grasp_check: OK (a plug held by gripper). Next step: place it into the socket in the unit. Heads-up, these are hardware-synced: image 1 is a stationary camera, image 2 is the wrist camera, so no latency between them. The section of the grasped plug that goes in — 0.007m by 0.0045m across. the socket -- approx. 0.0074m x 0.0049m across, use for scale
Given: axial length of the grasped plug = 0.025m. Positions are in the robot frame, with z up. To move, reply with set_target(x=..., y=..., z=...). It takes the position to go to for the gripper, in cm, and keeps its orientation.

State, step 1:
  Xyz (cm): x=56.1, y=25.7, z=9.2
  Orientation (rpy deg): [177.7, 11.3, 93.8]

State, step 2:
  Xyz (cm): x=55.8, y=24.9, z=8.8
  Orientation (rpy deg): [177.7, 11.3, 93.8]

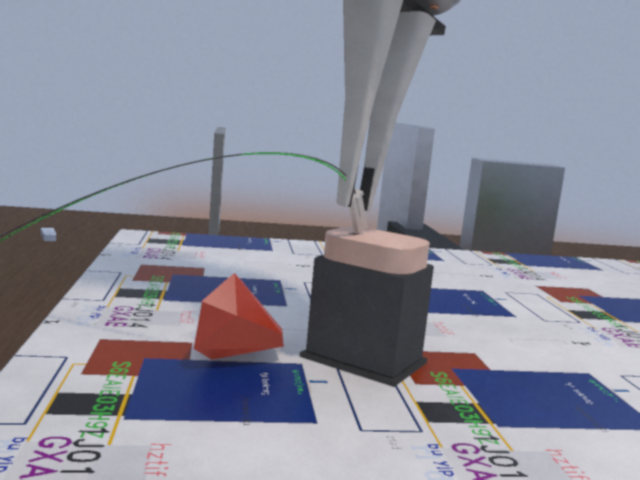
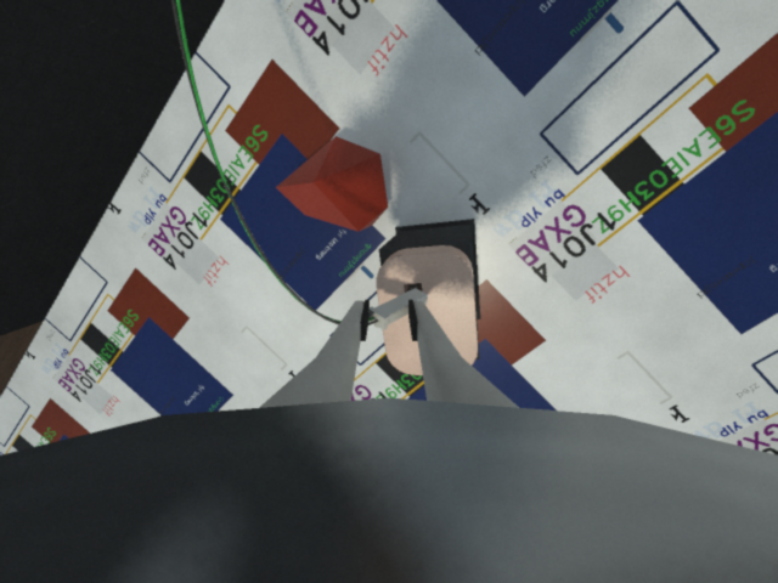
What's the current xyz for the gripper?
x=55.8, y=24.9, z=8.8
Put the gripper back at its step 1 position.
set_target(x=56.1, y=25.7, z=9.2)
